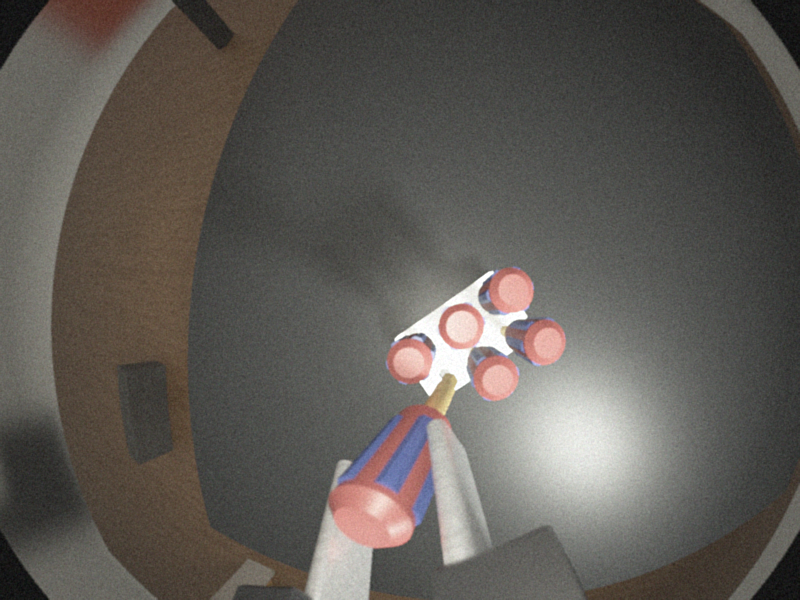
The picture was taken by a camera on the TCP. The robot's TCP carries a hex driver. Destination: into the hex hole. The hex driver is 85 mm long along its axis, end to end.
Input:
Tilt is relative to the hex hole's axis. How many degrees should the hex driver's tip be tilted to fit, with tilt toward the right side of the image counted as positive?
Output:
-11°
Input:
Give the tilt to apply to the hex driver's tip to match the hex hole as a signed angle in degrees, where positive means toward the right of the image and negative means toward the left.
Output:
-11°
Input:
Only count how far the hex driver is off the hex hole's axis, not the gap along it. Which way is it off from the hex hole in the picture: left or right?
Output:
Right
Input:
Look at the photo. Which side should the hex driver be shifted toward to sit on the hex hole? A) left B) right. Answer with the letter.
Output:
A
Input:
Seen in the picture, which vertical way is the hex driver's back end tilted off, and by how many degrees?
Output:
Down, 7°
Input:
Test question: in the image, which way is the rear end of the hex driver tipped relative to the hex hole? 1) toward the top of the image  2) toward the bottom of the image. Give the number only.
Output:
2
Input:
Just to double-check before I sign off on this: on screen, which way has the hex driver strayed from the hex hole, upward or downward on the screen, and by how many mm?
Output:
Upward, 9.0 mm
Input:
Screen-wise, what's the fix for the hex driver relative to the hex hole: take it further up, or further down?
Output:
Take it further down on the screen.
